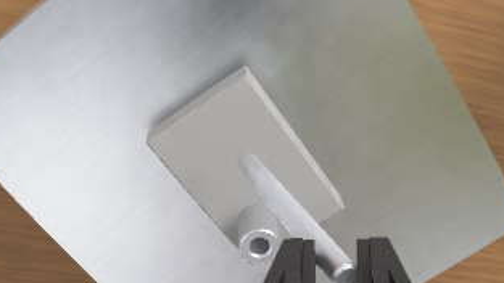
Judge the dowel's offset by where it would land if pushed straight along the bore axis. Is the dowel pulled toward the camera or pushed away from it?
pulled
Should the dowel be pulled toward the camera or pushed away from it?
pushed
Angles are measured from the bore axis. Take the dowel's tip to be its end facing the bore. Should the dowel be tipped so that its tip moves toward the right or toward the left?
Its tip should move toward the right.
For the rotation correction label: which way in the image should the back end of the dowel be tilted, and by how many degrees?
Left, 13°
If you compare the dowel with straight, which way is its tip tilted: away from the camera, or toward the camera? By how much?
Away from the camera, 6 degrees
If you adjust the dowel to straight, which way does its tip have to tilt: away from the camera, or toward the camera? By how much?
Toward the camera, 6 degrees
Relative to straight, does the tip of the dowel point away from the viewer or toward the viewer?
away
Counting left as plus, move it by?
-1 mm
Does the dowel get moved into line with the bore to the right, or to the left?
right
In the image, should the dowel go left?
No
